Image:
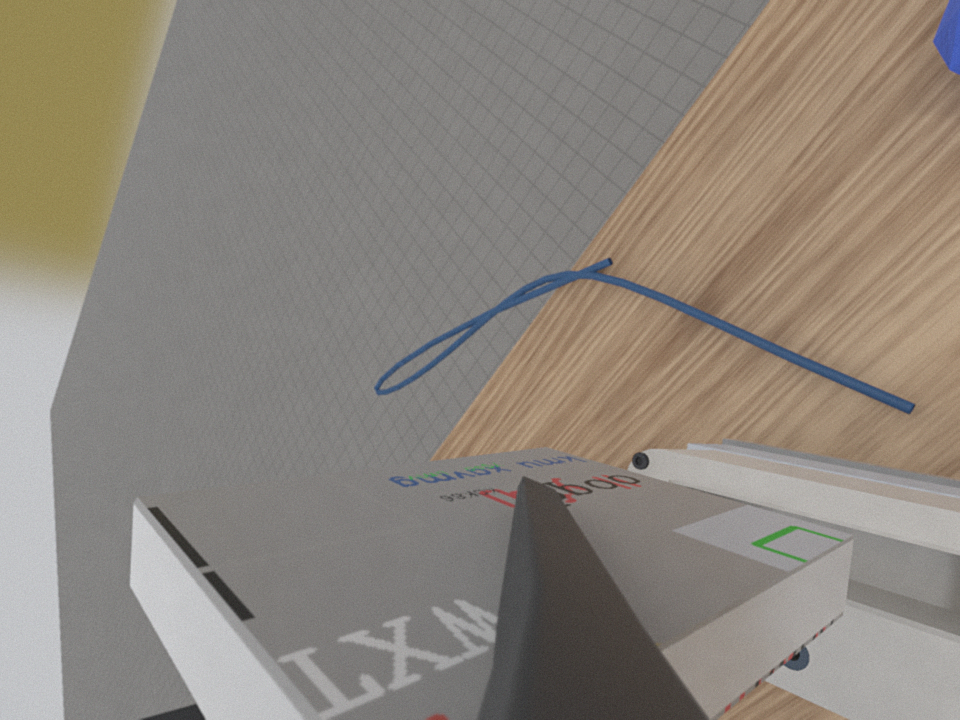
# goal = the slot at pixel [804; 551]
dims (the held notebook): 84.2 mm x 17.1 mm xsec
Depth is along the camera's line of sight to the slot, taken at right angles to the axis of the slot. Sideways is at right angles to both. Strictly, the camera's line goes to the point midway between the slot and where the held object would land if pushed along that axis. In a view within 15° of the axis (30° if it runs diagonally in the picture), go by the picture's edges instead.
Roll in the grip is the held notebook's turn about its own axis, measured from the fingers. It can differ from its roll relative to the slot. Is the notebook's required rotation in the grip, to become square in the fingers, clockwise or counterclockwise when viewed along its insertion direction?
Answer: Clockwise

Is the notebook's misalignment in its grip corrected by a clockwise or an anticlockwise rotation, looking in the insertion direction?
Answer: Clockwise

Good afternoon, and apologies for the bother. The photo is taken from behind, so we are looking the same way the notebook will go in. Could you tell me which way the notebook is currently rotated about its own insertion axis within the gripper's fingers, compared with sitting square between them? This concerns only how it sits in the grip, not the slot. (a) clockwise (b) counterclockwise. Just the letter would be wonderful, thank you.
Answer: b

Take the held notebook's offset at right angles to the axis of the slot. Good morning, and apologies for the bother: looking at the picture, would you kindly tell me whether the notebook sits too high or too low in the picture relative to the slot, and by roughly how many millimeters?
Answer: Too high, by 17.2 mm

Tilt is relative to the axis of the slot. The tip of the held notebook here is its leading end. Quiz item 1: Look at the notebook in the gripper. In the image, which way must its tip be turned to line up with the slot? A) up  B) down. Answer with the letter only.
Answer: B

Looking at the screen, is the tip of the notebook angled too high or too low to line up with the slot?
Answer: Too high

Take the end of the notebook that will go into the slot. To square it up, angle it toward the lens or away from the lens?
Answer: Away from the lens

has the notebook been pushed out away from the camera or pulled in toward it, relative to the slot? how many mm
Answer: pushed out away from the camera, 13.1 mm

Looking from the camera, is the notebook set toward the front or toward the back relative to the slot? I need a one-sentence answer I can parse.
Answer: It is set toward the back.

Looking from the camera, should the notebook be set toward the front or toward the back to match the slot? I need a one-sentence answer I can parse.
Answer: It should be set toward the front.
